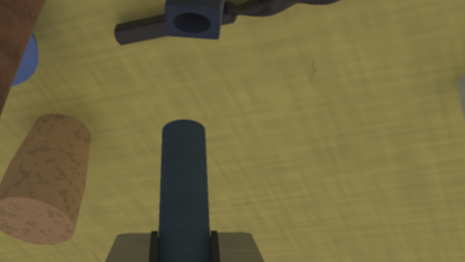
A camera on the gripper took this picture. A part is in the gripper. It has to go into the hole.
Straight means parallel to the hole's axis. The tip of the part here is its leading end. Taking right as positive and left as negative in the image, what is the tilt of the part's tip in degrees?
-7°
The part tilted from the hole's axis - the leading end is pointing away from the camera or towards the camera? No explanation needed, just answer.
Away
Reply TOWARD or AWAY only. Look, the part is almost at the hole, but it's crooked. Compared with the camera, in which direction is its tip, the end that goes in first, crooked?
AWAY
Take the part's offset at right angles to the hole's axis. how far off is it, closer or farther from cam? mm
farther, 1.4 mm
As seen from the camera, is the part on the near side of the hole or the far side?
far
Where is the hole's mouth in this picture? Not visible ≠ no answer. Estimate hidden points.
(192, 23)
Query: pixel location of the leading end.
(183, 130)
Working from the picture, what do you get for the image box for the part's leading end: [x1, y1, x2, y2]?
[162, 119, 205, 141]
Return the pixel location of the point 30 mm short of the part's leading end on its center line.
(184, 232)
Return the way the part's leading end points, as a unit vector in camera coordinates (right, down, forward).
[-0.02, -0.58, 0.81]
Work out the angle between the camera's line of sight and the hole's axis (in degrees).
42°
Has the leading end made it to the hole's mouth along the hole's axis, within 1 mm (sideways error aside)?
No
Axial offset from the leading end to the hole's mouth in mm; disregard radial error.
36.6 mm
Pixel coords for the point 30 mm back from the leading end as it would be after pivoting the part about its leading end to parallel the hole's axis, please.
(163, 243)
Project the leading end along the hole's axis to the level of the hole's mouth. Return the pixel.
(201, 28)
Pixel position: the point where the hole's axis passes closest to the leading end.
(172, 124)
